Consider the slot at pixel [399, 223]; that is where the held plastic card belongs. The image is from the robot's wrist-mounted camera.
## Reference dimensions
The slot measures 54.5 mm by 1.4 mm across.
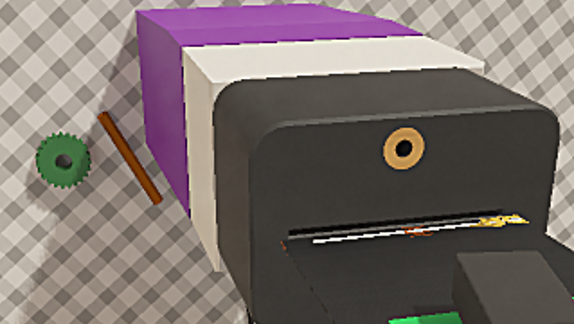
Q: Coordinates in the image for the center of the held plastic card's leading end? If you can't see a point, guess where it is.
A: x=400, y=229

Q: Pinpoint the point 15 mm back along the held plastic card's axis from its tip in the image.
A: x=424, y=250

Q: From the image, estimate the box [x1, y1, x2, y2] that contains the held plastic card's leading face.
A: [287, 215, 510, 243]

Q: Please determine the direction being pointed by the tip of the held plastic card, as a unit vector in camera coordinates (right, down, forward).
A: [-0.20, -0.38, 0.90]

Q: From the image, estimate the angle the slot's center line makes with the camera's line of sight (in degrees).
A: 30

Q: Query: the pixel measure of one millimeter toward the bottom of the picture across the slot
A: 3.9

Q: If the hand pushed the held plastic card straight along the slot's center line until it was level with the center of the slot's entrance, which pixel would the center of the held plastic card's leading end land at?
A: x=375, y=204

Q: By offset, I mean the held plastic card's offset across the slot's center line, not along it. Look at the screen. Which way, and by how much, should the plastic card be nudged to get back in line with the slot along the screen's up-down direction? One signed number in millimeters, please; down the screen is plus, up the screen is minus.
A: +5 mm

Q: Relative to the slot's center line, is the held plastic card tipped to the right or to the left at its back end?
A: left

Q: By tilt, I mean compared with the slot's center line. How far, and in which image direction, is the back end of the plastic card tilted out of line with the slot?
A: 3° to the left

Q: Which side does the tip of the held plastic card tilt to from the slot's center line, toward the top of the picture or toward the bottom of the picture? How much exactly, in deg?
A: 5° down

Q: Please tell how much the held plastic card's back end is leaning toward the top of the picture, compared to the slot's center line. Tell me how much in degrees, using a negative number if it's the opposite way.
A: +5

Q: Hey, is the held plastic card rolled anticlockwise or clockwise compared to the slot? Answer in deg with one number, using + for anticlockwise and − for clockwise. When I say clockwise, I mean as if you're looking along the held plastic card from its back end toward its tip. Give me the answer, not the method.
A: +2

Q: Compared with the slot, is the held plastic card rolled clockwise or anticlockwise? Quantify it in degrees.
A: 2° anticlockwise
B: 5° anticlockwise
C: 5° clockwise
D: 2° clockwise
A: A

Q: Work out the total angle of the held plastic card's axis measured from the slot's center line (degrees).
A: 5
